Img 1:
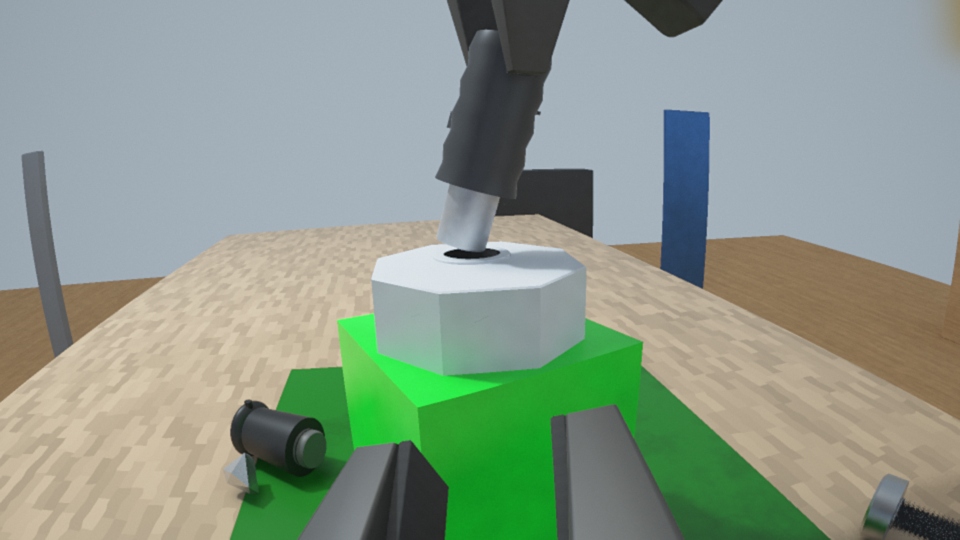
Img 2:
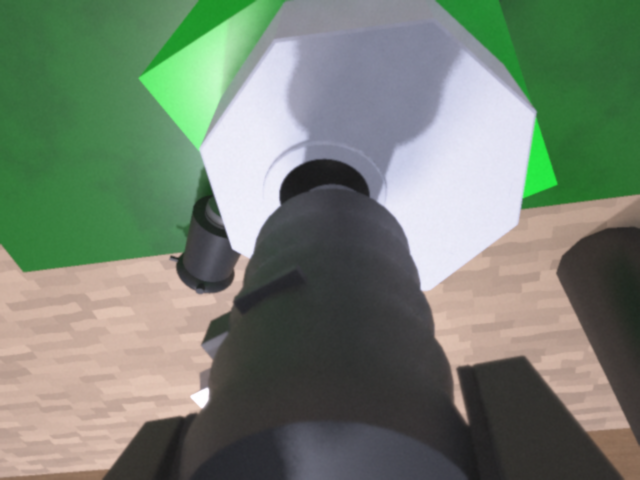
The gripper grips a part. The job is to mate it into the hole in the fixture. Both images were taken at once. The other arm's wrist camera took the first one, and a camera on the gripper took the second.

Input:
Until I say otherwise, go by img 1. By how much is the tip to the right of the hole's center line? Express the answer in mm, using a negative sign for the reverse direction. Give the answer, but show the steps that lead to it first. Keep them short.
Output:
Tip at (460, 244), hole at (471, 252)
Gap along the axis ≈ 4.2 mm
Pushed straight in, it lands at (461, 254)
Its miss has a component of 10.8 px to the left
Scale that way ≈ 2.45 px/mm
Offset = 10.8 / 2.45 = 4.4 mm
Answer: -4.4

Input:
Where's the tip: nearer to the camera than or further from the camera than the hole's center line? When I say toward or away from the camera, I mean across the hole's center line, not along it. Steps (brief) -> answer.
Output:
Img 1: tip at (460, 244), hole at (471, 252)
Img 2: tip at (331, 221), hole at (324, 198)
Let g be the gap along the axis, d the offset away from img 1's camera, and s the offset to the right in img 1
s ≈ -4.4 mm
In img 1 it looks 3.7 mm out along the axis: 0.98 g + 0.21 d = 3.7
In img 2 it looks 2.1 mm across the axis (right is positive): -1.0 d - 0.06 s = 2.1
Solving: g = 4.2 mm, d = -1.8 mm
Answer: nearer

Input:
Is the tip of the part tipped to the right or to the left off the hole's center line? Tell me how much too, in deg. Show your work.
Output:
Tip at (460, 244)
50 mm back along its center line: (492, 123)
If it were straight, that would be at (456, 119)
The difference has a component of 35.6 px to the right
At about 2.54 px/mm, that's 35.6 / 2.54 = 14.0 mm
Its back end leans asin(14.0 / 50) = 16° that way, so its tip points to the left
Answer: left, 16°
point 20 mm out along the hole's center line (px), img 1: (470, 204)
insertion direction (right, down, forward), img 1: [0.03, 0.97, 0.24]
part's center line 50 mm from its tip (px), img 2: (330, 336)
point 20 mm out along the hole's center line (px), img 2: (322, 249)
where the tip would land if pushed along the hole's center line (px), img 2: (331, 211)
